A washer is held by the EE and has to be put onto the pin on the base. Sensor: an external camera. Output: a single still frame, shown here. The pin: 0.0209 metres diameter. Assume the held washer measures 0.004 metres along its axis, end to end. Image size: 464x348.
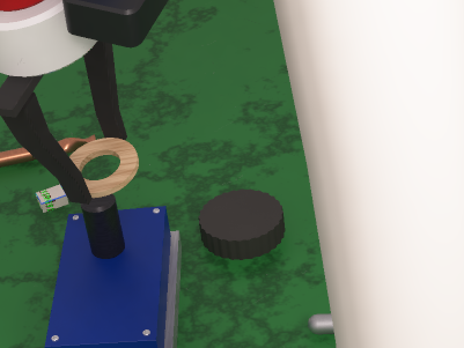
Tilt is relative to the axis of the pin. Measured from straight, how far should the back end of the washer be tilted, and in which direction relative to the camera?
7.5°, away from the camera
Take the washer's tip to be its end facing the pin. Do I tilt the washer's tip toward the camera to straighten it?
Yes.
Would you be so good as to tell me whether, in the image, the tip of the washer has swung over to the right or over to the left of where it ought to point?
It has swung 7.4° over to the right.
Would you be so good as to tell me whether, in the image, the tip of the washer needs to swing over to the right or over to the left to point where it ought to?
It needs to swing 7.4° over to the left.
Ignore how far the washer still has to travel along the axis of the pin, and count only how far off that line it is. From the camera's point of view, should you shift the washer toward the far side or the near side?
The far side
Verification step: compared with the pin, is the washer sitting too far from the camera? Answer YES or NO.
NO
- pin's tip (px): [97, 198]
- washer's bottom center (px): [101, 170]
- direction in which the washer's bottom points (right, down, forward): [0.31, 0.67, 0.67]
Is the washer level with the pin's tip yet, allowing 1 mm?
no
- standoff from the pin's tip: 21.8 mm
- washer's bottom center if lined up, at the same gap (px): [90, 168]
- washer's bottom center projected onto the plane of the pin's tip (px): [108, 200]
